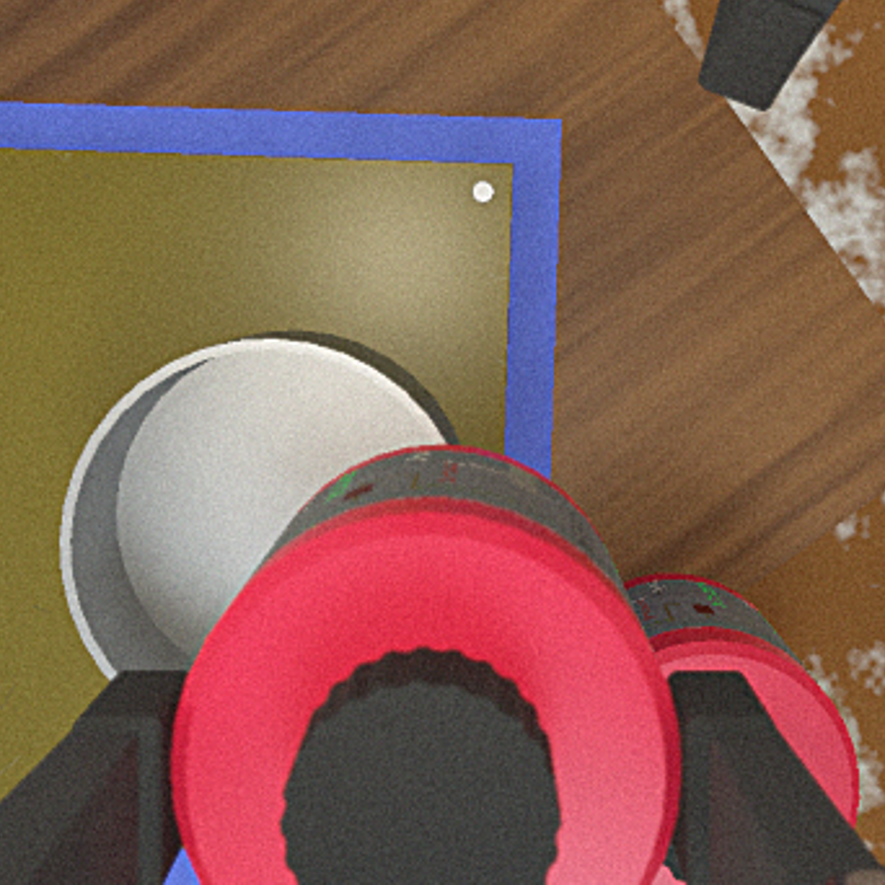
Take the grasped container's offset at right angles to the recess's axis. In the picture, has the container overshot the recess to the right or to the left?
It has overshot to the right.

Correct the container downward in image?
No

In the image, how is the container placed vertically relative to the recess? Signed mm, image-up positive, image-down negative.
-9 mm
